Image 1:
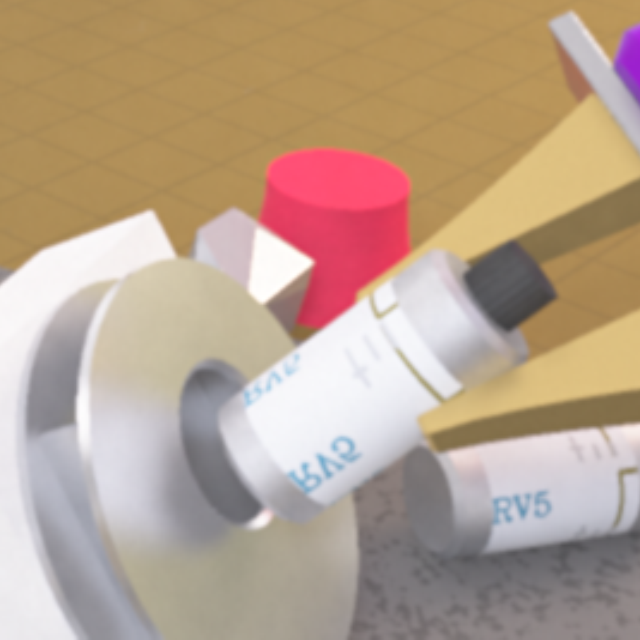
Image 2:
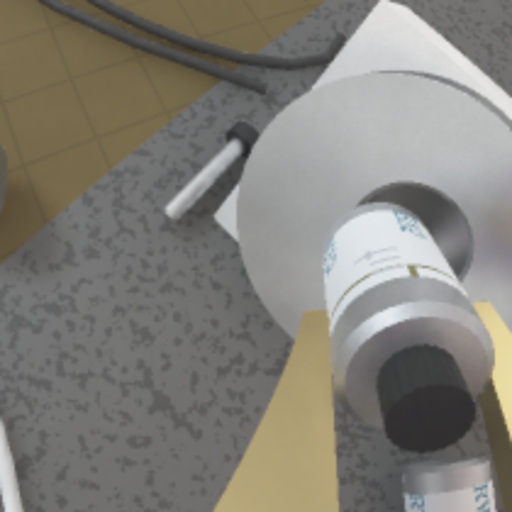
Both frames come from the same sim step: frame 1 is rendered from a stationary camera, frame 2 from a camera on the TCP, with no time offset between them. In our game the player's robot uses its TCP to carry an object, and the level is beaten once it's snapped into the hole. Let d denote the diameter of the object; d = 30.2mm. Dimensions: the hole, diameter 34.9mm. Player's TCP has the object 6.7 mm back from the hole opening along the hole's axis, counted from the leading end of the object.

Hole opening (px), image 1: x=231, y=442
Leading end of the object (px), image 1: x=257, y=468
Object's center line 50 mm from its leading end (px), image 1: x=442, y=334
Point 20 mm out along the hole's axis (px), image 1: x=308, y=421
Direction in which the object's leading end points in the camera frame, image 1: [-0.71, 0.62, 0.33]
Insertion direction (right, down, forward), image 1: [-0.72, 0.34, 0.61]
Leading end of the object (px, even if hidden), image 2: x=376, y=251
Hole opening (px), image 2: x=408, y=245
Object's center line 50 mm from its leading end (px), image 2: x=407, y=346
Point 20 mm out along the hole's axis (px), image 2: x=391, y=272
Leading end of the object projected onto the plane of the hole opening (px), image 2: x=382, y=243
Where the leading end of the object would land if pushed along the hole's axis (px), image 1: x=232, y=475
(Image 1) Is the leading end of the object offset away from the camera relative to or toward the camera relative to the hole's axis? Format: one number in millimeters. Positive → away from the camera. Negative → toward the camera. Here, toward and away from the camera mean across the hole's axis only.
-3.6
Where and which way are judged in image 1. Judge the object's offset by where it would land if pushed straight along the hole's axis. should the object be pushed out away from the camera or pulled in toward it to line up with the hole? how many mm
pushed out away from the camera, 3.6 mm
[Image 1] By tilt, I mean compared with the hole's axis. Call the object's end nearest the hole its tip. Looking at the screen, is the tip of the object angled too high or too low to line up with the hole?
Too low
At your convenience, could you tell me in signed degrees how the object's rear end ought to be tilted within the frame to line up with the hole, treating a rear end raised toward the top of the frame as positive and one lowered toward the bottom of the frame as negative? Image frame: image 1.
-19°
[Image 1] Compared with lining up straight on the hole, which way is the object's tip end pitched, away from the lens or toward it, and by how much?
Toward the lens, 13°
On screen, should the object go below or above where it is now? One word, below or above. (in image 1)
above
